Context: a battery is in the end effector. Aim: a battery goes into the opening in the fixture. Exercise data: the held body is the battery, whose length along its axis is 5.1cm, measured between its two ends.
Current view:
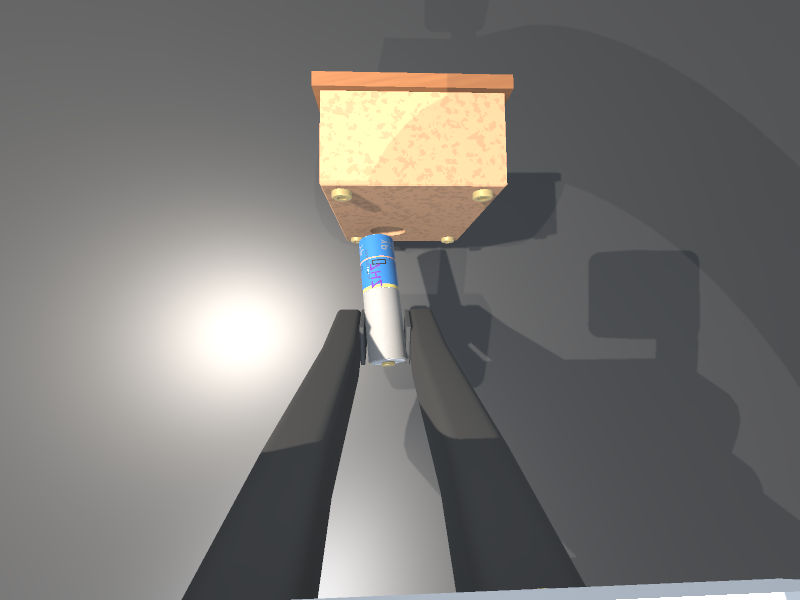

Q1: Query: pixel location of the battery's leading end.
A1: (375, 241)
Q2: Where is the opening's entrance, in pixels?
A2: (387, 231)
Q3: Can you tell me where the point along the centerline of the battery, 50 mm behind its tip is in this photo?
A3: (388, 362)
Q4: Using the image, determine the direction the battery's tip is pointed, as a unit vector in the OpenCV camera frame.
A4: [-0.11, -0.94, 0.32]
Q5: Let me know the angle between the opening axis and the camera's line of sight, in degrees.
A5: 75 deg
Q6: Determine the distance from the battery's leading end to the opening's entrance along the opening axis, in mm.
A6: 5.3 mm
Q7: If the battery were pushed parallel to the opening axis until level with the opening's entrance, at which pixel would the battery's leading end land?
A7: (375, 229)
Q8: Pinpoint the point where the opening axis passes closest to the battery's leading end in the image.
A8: (387, 243)
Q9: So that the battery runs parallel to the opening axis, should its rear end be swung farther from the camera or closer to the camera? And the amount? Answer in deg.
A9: farther, 15 deg
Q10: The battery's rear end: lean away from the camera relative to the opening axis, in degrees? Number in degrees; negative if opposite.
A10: -15
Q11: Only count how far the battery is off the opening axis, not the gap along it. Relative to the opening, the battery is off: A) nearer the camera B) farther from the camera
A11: A
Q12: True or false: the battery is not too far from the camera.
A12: True
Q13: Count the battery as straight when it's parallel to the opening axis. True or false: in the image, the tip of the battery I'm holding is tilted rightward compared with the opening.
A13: False
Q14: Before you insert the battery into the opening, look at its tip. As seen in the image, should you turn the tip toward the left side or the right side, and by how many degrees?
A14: The right side, 5 degrees
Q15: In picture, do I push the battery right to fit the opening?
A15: Yes
